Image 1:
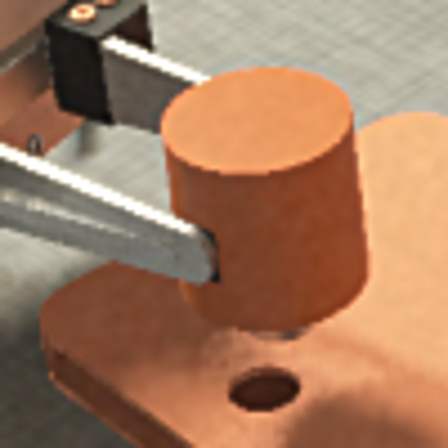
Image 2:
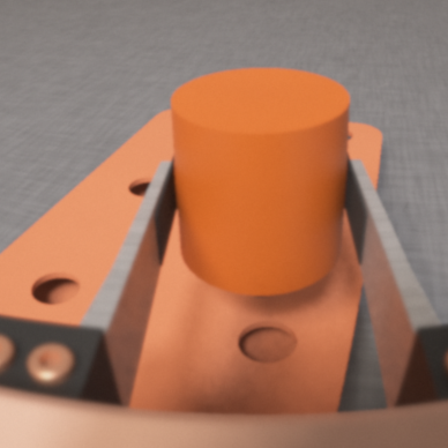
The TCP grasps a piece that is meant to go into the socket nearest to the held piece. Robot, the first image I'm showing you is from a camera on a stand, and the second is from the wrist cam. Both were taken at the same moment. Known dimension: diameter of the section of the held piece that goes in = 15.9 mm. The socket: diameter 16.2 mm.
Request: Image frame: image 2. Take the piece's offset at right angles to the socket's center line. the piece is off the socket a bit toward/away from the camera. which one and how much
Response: away, 5 mm
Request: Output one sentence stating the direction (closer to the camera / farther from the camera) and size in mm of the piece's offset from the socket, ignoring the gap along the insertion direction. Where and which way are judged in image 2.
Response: The piece is 5 mm farther from the camera.
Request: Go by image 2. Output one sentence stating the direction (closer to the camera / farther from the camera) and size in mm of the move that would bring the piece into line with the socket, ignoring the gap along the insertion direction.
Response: Move it 5 mm closer to the camera.
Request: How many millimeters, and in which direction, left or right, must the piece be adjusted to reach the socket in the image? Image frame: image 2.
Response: 2 mm, right
